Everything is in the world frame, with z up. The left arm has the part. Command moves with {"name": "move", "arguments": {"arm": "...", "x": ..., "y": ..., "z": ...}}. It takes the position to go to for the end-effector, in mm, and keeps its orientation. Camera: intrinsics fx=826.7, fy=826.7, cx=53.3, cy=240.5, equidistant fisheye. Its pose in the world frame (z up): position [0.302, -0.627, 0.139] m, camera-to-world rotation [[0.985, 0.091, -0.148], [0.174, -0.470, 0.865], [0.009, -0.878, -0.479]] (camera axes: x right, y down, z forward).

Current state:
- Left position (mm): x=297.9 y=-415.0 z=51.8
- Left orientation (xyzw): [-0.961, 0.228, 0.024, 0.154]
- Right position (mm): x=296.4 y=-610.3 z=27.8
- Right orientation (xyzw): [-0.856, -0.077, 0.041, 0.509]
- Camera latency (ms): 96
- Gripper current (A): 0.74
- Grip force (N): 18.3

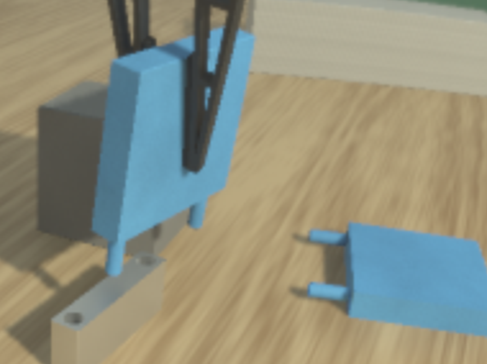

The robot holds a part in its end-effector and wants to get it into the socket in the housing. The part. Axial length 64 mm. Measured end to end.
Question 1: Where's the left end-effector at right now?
x=297.9 y=-415.0 z=51.8

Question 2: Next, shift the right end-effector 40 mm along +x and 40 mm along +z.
{"name": "move", "arguments": {"arm": "right", "x": 336.4, "y": -610.3, "z": 67.8}}
